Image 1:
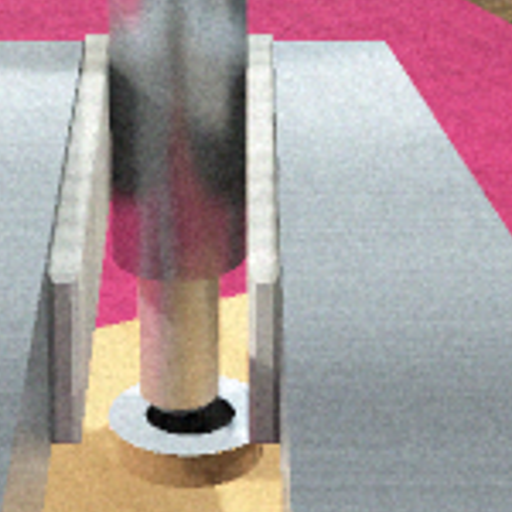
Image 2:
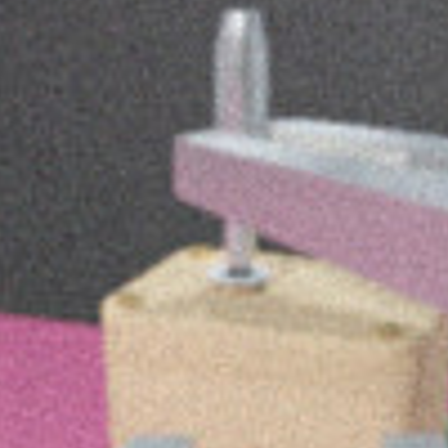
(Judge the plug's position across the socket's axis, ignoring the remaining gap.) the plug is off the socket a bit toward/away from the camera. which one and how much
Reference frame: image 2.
toward, 1 mm
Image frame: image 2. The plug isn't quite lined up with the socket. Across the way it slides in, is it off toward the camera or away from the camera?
toward
